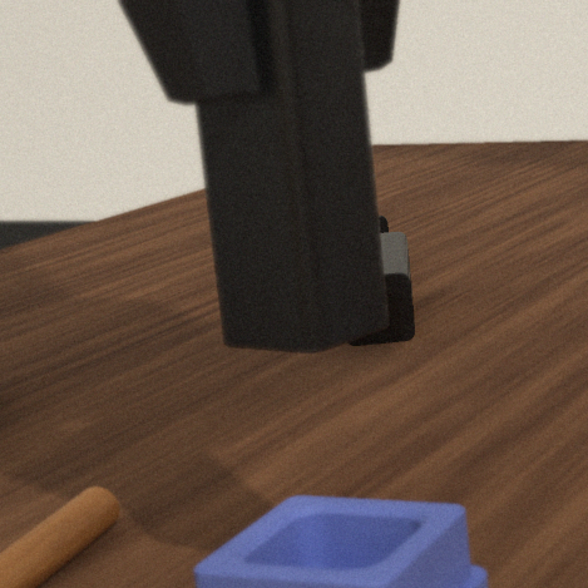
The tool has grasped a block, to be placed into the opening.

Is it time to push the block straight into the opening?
Not yet. Turn the block 11 degrees counterclockwise, as seen from its upper end. Then push it straight in.

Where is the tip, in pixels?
[307, 336]

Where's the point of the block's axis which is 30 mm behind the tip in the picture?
[280, 87]

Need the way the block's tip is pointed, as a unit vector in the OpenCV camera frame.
[0.07, 0.97, 0.23]

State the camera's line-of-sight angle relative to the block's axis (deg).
78 degrees

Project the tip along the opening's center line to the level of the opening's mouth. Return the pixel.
[331, 535]

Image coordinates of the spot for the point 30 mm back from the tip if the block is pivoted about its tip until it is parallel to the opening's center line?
[277, 88]

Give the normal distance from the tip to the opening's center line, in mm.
0.3 mm
